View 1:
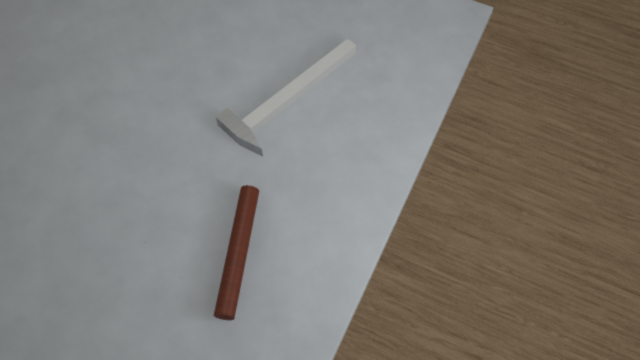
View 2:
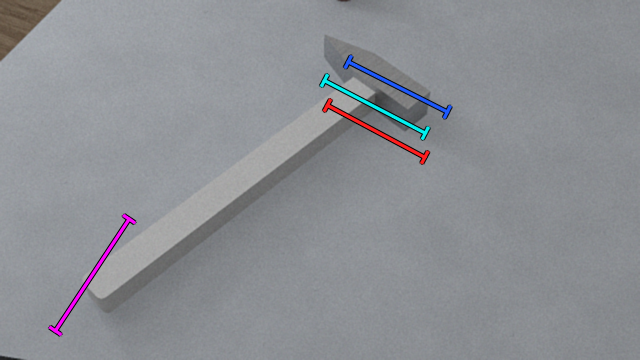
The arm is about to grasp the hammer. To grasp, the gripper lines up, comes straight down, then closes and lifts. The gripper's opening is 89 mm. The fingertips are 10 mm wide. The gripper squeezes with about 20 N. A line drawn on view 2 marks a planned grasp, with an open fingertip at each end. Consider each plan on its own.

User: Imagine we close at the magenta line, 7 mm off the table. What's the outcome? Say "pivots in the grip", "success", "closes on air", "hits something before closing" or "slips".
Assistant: slips

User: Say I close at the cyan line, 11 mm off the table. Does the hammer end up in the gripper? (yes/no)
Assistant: yes
